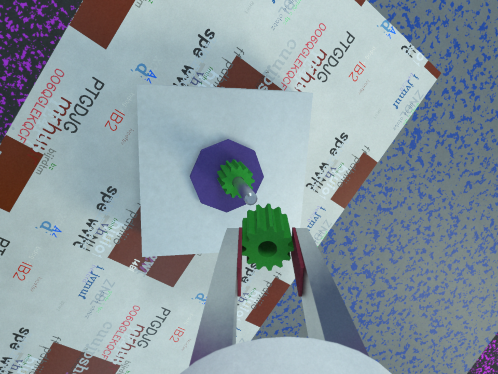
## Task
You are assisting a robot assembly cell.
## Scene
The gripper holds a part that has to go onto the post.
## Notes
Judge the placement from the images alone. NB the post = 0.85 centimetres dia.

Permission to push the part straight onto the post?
No. Swing the part's rear end 13.3 deg right and 7.2 deg toward the top of the picture, pivoting on its leading end. Shift the part 2.5 mm right. Then push it straight on.
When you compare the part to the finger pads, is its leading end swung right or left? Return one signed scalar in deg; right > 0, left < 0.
0.0
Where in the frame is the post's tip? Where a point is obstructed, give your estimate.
(251, 199)
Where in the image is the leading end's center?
(265, 224)
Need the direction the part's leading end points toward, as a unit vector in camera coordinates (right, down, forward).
[0.00, -0.40, 0.91]
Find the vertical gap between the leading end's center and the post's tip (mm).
40.8
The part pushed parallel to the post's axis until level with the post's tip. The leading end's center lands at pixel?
(247, 200)
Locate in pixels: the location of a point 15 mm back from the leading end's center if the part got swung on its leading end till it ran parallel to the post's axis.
(273, 235)
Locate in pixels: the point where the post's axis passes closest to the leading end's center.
(269, 223)
